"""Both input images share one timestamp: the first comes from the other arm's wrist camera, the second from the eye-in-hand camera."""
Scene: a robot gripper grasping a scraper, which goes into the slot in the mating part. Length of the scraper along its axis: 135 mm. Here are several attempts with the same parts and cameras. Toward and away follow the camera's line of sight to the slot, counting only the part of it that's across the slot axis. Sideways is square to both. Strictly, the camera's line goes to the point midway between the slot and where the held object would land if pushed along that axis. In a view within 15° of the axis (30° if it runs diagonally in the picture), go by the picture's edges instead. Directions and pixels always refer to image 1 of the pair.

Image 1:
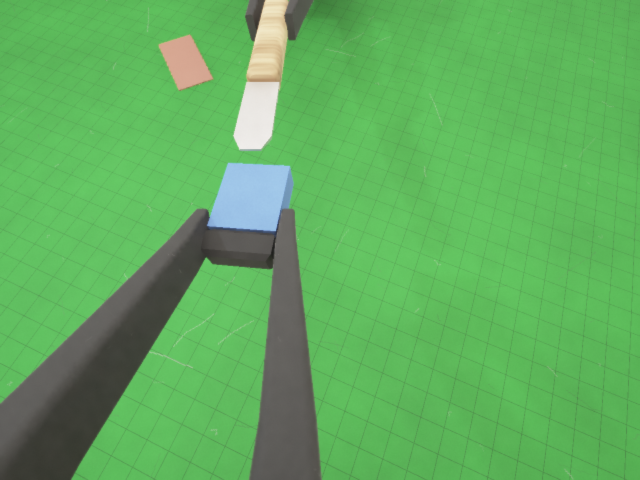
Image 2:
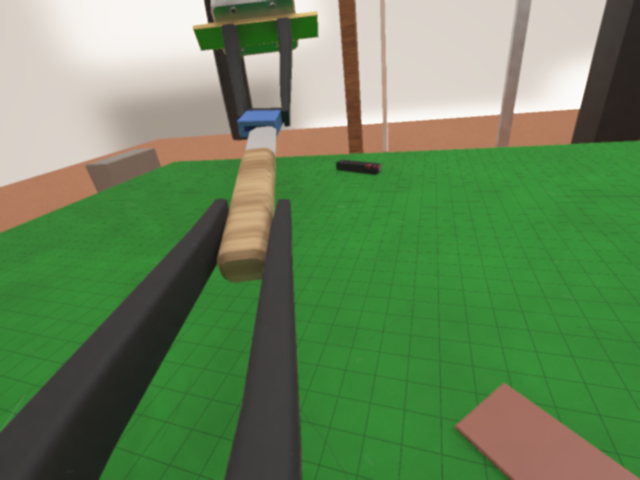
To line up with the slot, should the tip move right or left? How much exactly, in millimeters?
7.1 mm right
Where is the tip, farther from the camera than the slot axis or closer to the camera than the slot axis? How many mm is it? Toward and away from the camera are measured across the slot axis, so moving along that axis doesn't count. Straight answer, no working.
0.3 mm closer
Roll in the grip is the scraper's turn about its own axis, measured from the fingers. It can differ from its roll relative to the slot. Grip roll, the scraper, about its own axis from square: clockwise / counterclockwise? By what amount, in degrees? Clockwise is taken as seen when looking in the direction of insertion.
4° counterclockwise
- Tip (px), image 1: [250, 150]
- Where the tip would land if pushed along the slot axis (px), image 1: [245, 167]

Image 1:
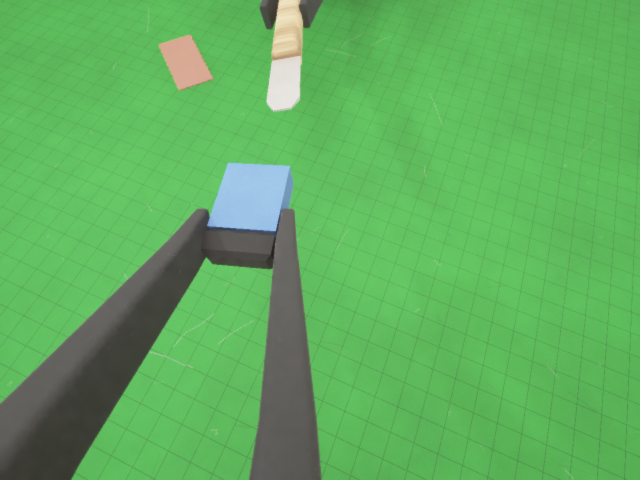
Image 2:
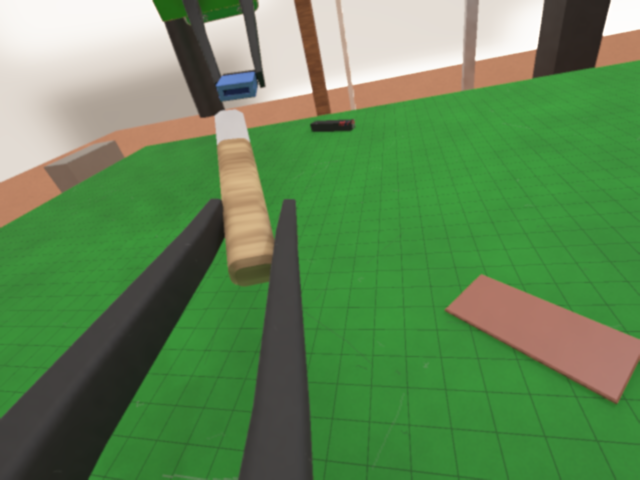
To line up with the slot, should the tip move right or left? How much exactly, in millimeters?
1.7 mm left
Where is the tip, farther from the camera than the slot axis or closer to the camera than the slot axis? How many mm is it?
0.8 mm farther
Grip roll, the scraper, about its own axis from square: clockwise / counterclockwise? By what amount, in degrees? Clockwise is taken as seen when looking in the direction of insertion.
2° clockwise
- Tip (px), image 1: [282, 109]
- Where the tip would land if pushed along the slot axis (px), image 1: [265, 175]

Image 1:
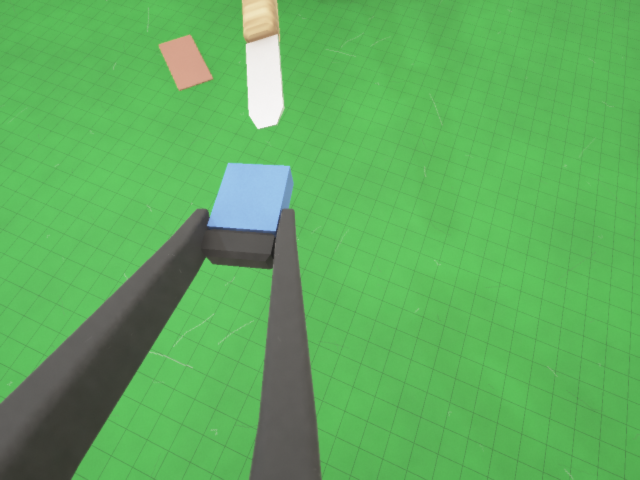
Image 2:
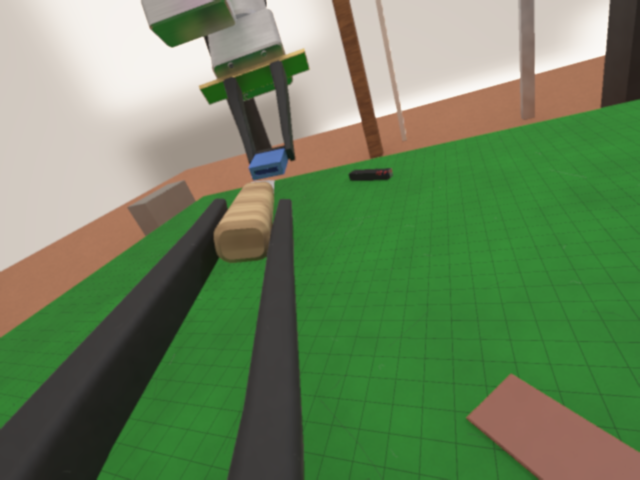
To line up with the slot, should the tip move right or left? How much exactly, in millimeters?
2.8 mm right
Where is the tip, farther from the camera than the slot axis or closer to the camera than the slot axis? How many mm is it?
1.0 mm closer
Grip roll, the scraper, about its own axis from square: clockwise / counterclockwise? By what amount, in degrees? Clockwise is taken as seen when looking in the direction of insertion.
3° counterclockwise
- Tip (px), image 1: [267, 127]
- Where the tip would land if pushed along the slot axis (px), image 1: [255, 169]

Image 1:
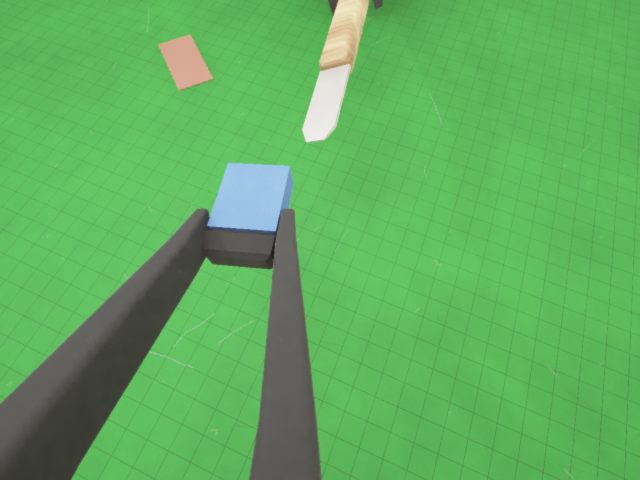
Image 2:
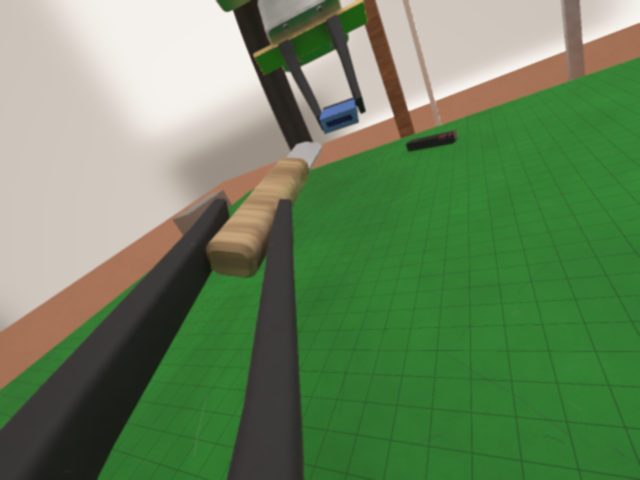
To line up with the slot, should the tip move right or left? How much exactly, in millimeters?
19.5 mm left
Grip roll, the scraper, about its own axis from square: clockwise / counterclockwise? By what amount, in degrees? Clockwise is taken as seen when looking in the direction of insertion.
0°
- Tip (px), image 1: [315, 141]
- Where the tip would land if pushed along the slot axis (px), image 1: [308, 179]

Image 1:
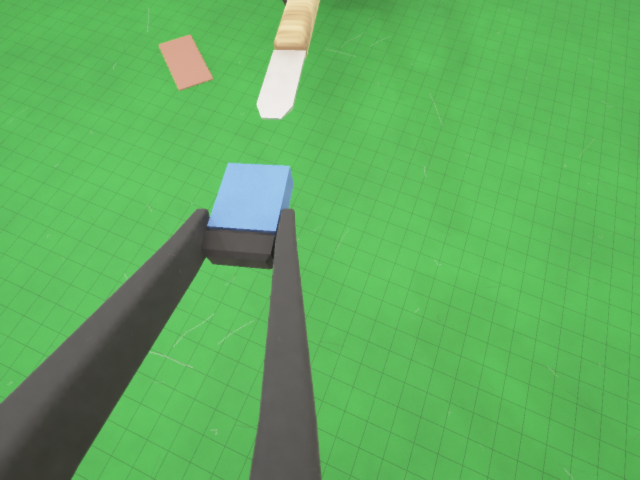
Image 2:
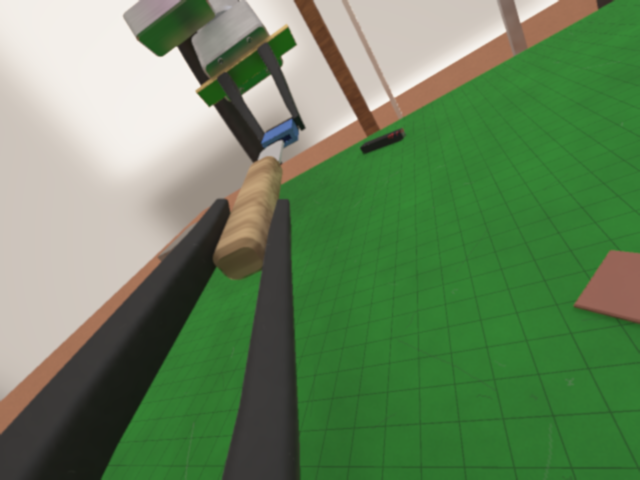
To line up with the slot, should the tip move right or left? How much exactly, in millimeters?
2.1 mm right
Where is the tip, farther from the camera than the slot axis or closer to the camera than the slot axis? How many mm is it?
5.3 mm closer
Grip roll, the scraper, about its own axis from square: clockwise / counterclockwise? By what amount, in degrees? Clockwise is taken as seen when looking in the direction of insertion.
27° counterclockwise
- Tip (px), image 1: [271, 118]
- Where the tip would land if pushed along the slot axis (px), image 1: [259, 163]
